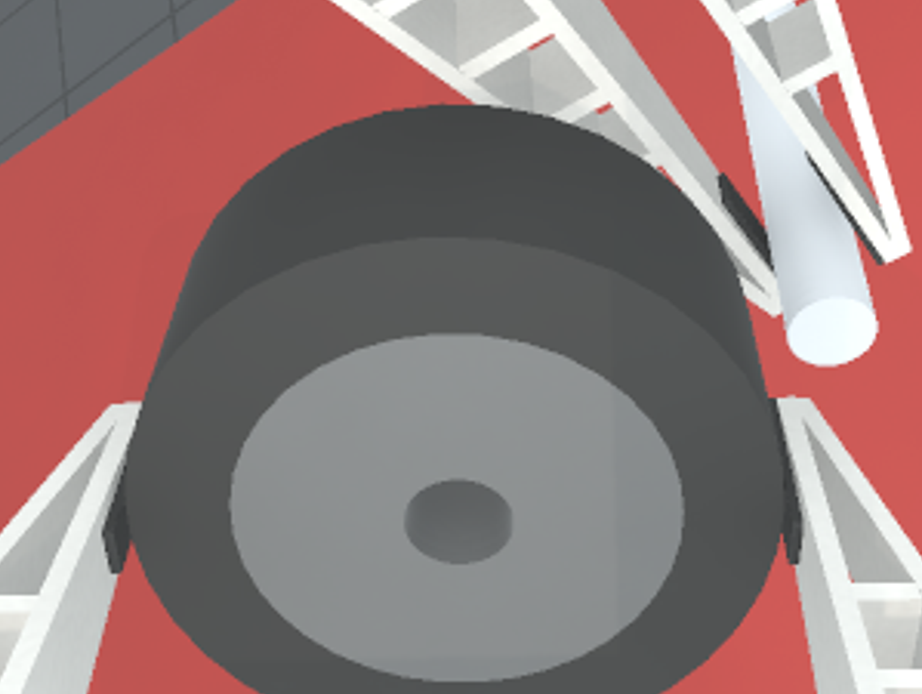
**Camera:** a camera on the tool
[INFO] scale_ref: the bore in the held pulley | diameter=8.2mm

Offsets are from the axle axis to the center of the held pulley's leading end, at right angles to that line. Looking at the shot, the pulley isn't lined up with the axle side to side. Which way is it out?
Left
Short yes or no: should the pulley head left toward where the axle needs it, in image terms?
No
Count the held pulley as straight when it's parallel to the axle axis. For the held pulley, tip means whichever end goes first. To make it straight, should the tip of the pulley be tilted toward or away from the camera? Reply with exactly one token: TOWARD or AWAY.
TOWARD
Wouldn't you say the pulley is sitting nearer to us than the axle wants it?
Yes
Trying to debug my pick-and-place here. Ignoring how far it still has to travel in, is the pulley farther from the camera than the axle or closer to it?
Closer
